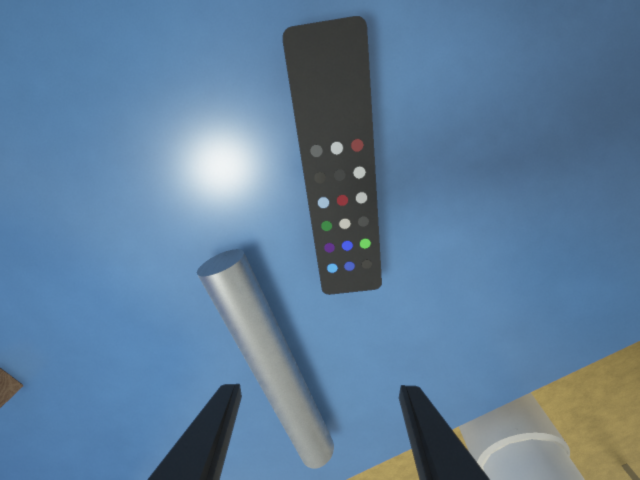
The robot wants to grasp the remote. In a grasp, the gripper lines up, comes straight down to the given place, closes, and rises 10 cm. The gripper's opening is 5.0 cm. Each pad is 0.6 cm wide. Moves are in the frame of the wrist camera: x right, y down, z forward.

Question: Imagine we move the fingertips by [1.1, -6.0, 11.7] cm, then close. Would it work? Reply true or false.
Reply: false

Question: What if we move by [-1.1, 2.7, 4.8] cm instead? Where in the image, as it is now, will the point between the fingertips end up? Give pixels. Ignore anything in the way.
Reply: [297, 398]

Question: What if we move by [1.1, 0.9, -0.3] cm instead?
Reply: [356, 425]

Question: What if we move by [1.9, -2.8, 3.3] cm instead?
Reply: [364, 286]

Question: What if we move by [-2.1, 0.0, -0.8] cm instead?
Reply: [249, 404]
